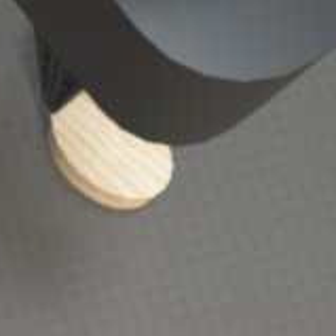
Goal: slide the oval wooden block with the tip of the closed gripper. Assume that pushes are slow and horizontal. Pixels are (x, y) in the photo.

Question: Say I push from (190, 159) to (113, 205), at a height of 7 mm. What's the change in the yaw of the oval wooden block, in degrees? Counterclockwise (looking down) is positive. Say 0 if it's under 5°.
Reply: -43
